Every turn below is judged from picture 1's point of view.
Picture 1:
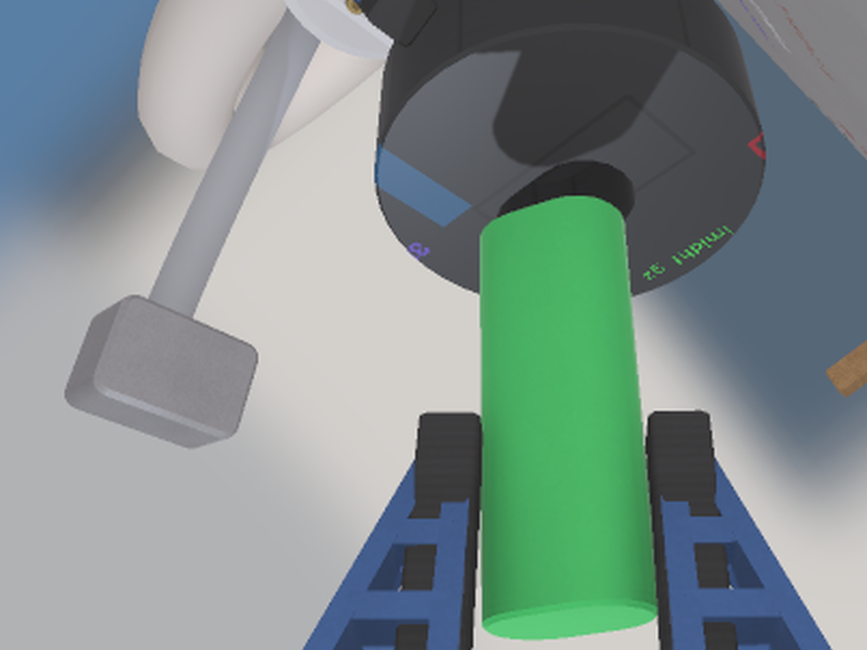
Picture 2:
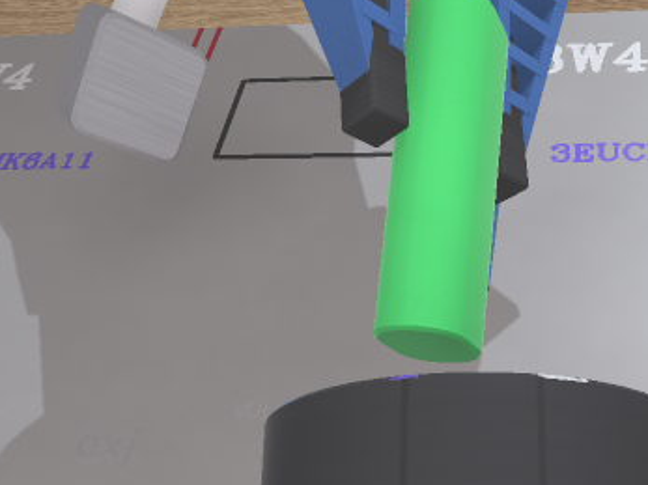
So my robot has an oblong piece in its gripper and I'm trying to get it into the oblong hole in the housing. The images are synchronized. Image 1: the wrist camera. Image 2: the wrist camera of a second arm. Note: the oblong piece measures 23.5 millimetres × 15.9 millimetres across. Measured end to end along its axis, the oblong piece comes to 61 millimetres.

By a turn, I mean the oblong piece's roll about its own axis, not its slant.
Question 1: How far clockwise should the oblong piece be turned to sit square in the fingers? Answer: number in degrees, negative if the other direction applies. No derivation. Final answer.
24.7
